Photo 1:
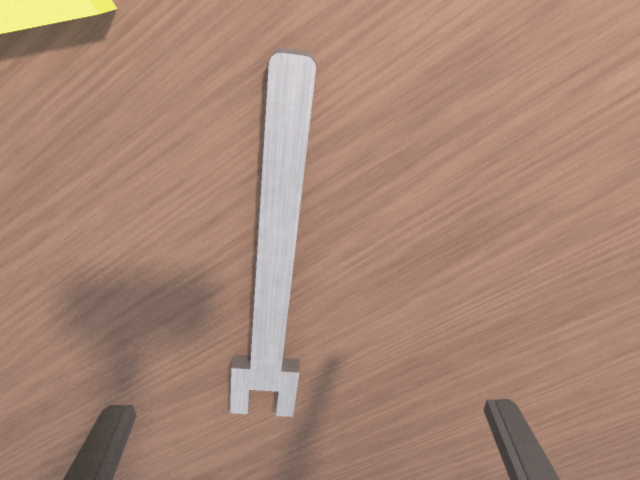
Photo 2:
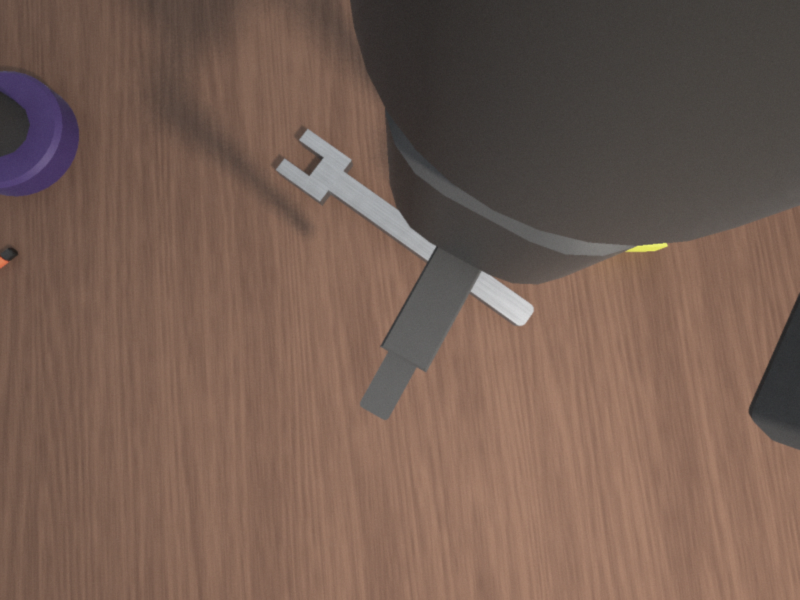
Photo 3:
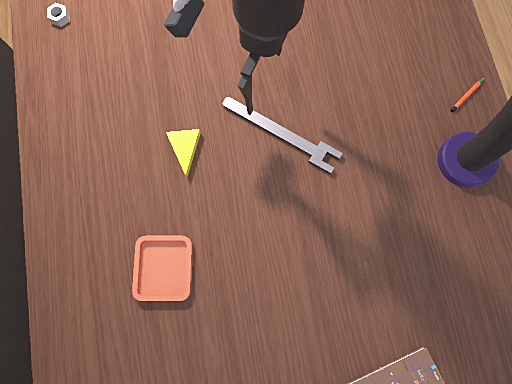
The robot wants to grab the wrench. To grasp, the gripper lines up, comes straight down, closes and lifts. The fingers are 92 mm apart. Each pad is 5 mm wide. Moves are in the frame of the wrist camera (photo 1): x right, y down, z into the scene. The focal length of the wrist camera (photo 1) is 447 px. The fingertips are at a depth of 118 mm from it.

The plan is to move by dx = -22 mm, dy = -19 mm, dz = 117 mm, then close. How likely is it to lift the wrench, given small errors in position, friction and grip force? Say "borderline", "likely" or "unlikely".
likely

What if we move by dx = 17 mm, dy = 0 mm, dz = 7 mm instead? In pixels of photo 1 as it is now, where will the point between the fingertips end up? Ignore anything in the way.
(372, 397)

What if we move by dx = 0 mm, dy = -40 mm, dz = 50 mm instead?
(313, 250)

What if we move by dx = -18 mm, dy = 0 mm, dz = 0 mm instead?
(241, 406)

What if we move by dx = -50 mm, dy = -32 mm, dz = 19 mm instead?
(150, 277)

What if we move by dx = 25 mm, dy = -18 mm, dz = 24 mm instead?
(392, 320)

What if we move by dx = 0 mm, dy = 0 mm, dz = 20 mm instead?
(312, 382)
